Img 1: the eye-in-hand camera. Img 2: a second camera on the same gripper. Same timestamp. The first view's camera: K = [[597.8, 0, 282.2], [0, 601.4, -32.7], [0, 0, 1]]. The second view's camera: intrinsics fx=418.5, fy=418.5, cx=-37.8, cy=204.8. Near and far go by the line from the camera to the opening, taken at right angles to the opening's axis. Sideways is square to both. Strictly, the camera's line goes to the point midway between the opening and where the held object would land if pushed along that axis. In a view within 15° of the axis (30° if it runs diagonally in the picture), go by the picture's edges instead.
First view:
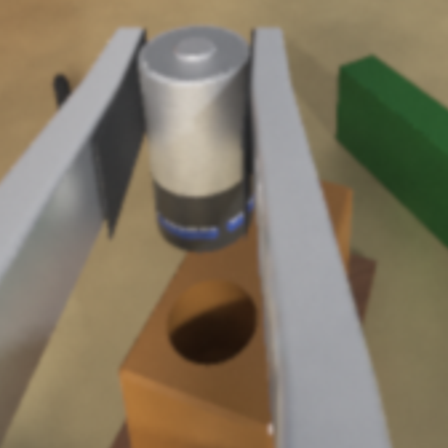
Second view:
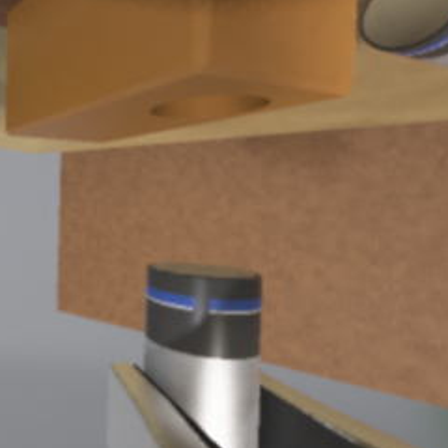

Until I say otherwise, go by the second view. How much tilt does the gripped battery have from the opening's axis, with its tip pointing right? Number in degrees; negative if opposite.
0

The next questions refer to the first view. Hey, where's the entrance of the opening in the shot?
(212, 319)

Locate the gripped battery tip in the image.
(205, 213)

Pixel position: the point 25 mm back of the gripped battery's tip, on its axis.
(200, 137)

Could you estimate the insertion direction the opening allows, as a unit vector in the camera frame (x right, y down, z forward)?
[0.00, 0.92, 0.40]

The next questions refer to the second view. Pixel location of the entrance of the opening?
(206, 108)

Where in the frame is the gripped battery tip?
(201, 269)

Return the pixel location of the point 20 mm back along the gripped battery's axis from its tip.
(199, 346)

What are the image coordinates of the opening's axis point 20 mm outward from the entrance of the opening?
(204, 185)

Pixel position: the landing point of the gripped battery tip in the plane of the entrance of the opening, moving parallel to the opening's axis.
(206, 107)

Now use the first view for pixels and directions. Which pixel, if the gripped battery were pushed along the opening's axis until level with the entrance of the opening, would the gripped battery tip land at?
(213, 320)
